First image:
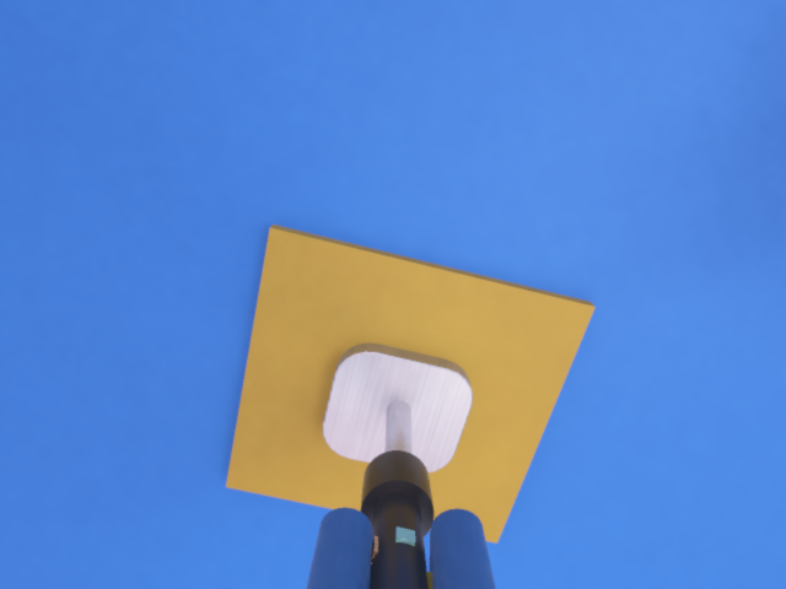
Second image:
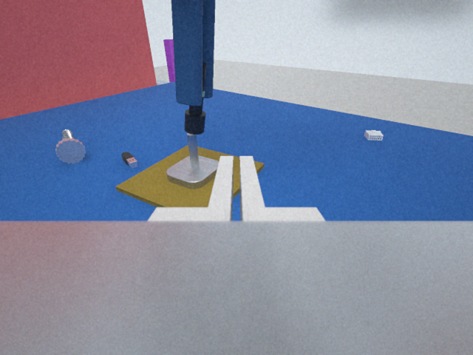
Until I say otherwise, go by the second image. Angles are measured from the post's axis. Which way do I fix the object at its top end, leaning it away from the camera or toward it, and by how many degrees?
Away from the camera, 6°

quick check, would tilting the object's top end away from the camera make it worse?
no

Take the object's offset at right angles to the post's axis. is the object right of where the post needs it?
yes

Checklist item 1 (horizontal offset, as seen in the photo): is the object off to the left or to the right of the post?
Right

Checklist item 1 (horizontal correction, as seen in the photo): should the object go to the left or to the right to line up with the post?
Left

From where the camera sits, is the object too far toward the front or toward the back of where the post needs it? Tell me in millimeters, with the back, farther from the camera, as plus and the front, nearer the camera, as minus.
-0.9 mm

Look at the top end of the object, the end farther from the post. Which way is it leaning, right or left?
Right

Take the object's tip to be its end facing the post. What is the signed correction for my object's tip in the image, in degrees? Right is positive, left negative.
9°

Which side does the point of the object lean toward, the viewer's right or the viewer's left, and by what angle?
The viewer's left, 9°
